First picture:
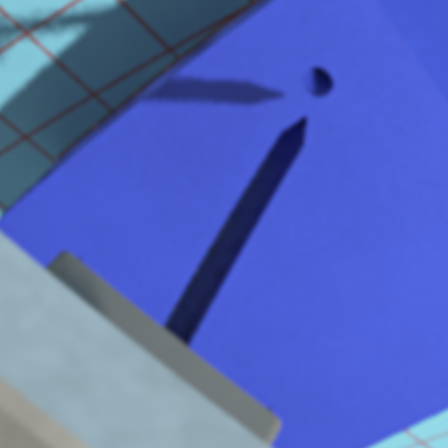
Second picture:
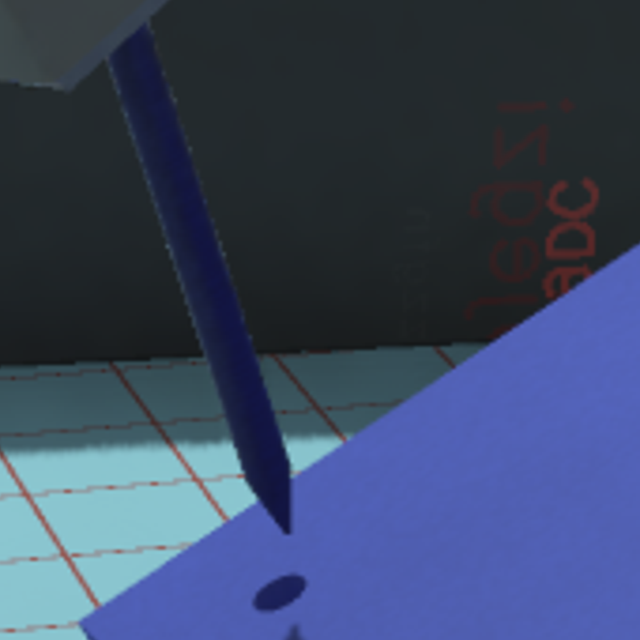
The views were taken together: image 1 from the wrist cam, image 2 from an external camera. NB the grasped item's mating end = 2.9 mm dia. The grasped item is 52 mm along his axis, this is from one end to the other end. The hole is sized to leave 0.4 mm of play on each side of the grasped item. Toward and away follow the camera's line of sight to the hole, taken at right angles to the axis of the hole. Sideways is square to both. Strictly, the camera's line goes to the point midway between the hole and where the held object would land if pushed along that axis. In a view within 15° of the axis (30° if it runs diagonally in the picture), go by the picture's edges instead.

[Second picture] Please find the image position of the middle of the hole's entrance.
(279, 593)
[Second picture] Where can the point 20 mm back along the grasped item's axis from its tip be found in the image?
(199, 261)
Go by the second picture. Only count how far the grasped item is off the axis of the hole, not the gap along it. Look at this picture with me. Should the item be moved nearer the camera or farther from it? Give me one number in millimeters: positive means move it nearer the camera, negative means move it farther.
-1 mm
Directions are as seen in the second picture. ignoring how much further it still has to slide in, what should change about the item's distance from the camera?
make it farther
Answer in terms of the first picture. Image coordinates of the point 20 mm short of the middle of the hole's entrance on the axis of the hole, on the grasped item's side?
(249, 164)
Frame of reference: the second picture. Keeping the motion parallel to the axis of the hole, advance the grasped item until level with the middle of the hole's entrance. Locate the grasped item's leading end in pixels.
(314, 584)
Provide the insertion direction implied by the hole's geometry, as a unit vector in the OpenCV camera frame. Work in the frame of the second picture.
[0.46, 0.69, 0.56]
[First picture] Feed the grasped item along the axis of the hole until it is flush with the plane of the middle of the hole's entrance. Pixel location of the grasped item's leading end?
(318, 102)
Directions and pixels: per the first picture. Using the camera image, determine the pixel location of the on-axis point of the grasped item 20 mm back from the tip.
(234, 234)
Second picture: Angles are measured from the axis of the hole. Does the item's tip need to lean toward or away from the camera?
It needs to lean toward the camera.
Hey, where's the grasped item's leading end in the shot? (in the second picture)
(287, 533)
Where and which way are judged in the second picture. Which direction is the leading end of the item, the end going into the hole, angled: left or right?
left
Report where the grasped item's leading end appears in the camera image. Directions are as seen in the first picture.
(306, 117)
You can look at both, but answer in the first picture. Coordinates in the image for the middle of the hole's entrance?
(318, 82)
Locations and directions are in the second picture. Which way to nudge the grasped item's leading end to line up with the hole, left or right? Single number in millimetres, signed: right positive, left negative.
-2
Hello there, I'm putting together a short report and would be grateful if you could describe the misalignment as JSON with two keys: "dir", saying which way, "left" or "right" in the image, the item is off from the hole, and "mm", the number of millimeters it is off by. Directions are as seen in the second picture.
{"dir": "right", "mm": 2}
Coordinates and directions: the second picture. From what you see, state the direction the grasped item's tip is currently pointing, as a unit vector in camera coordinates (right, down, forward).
[0.32, 0.69, 0.64]
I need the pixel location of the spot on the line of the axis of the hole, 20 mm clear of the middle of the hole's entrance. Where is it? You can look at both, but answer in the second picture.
(144, 333)
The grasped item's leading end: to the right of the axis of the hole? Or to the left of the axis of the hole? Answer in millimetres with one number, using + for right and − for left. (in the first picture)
1
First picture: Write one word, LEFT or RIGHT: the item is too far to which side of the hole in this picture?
RIGHT
